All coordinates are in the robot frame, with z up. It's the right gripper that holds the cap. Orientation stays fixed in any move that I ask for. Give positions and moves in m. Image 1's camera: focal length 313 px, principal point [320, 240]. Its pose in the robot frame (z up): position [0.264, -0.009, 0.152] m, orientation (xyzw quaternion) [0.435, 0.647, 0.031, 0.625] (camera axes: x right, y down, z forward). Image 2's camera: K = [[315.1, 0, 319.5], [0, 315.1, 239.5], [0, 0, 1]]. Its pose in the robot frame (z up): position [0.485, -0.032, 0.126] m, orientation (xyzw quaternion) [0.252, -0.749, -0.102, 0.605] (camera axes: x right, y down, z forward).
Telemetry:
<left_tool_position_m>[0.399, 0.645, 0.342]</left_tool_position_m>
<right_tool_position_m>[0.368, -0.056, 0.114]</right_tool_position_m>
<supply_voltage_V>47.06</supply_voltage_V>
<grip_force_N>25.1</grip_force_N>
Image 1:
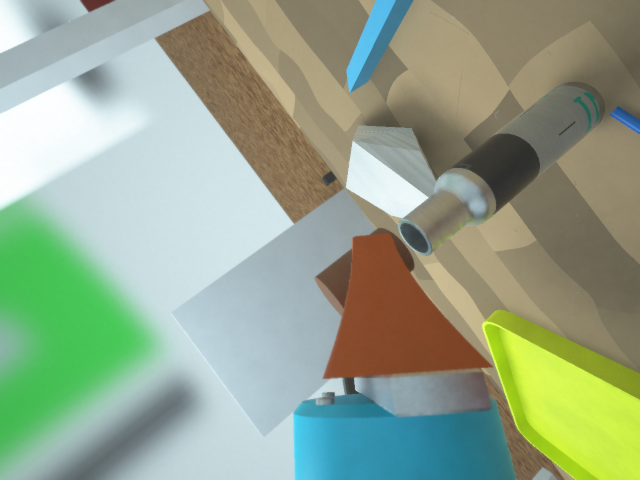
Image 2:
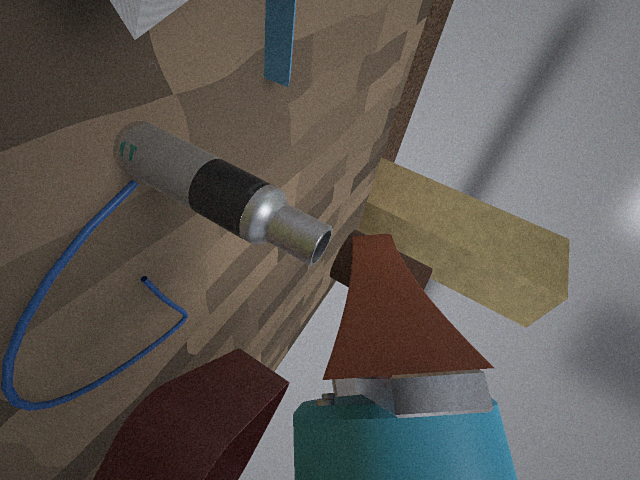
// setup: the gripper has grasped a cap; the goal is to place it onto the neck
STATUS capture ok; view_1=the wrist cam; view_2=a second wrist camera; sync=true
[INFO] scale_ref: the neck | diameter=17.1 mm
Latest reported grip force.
25.1 N
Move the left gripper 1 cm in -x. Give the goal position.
[0.389, 0.645, 0.342]
